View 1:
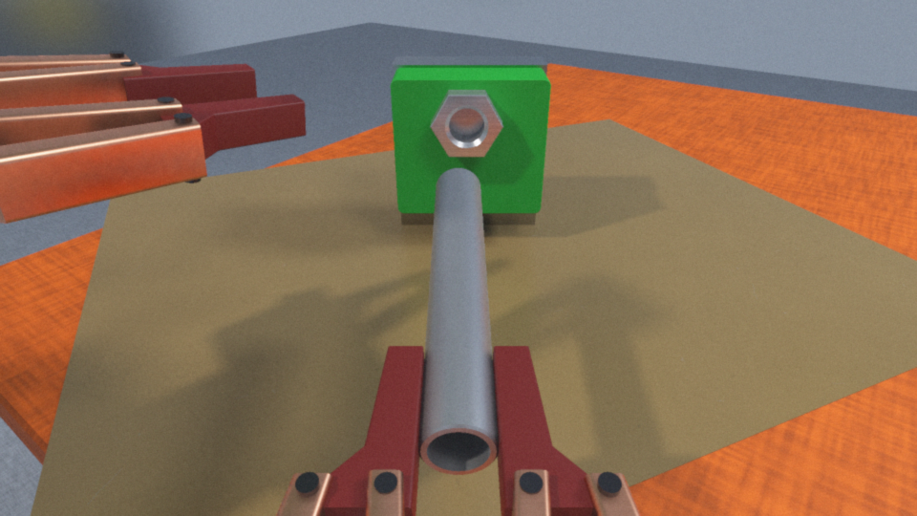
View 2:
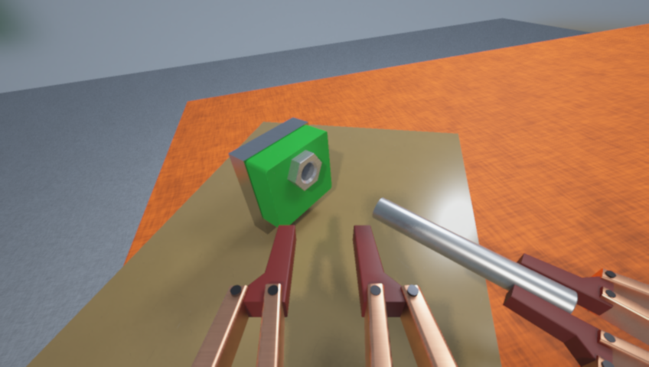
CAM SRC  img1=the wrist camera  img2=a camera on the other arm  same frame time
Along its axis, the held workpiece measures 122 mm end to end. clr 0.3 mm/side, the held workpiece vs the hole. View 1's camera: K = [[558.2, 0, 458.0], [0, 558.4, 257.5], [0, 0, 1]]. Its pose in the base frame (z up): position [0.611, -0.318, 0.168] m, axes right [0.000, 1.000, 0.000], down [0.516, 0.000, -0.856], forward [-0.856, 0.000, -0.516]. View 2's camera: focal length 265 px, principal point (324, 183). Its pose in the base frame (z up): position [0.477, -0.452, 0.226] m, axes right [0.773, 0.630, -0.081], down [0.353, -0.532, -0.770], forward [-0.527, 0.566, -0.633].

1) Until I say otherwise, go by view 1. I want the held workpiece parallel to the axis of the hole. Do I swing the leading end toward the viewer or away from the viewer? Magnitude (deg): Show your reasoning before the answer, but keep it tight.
Leading end at (458, 188)
50 mm back along its center line: (458, 261)
If it were straight, that would be at (458, 252)
The difference has a component of 9.5 px away from the viewer
At about 2.65 px/mm, that's 9.5 / 2.65 = 3.6 mm
Its tail end leans asin(3.6 / 50) = 4° that way, so its leading end points toward the viewer
=> Away, 4°
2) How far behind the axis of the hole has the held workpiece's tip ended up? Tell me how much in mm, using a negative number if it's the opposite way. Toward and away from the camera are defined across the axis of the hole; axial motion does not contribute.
+0.1
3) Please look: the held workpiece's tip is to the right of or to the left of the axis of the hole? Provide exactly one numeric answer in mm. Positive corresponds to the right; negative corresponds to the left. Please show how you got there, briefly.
Leading end at (458, 188), hole at (466, 127)
Gap along the axis ≈ 76.6 mm
Pushed straight in, it lands at (458, 127)
Its miss has a component of 8.5 px to the left
Scale that way ≈ 1.94 px/mm
Offset = 8.5 / 1.94 = 4.4 mm
=> -4.4
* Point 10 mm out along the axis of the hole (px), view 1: (467, 133)
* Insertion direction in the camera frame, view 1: [0.00, -0.52, 0.86]
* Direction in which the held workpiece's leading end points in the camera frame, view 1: [0.00, -0.58, 0.82]
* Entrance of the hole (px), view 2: (309, 172)
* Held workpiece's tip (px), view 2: (378, 207)
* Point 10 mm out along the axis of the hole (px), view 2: (317, 176)
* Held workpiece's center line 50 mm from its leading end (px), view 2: (441, 240)
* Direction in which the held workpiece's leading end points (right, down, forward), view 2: [-0.78, -0.41, 0.48]
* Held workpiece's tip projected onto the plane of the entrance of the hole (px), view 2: (306, 175)
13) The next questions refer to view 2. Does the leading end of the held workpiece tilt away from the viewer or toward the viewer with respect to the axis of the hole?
Toward
